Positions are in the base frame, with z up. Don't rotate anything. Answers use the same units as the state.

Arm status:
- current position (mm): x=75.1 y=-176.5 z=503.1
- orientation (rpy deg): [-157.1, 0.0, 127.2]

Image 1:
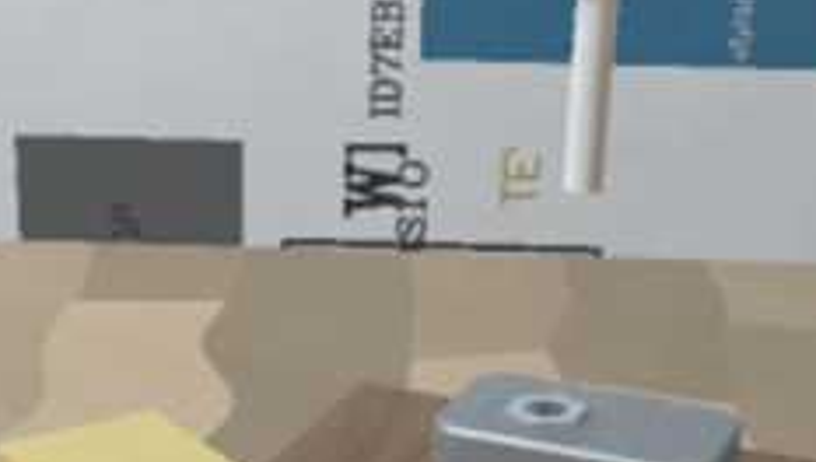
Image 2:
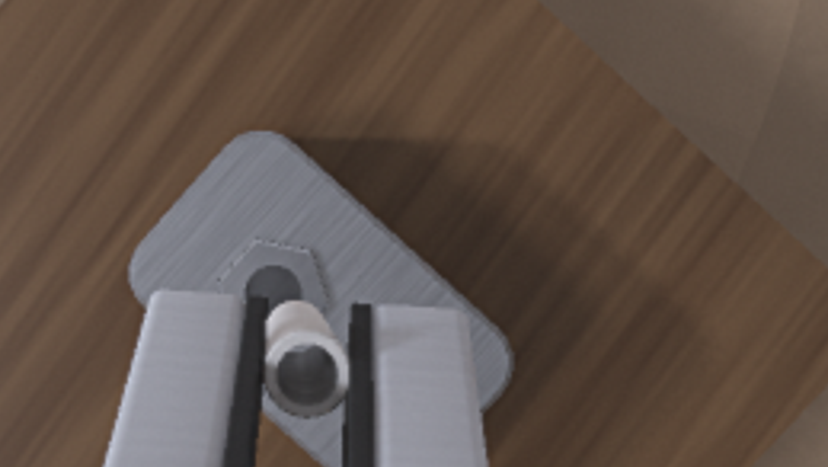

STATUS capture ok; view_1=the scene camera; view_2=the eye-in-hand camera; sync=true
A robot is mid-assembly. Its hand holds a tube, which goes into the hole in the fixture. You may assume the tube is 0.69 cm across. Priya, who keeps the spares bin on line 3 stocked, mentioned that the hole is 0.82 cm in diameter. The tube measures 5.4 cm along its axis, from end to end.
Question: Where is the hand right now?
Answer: x=75.1 y=-176.5 z=503.1

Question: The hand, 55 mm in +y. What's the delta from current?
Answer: x=0.0 y=55.0 z=0.0
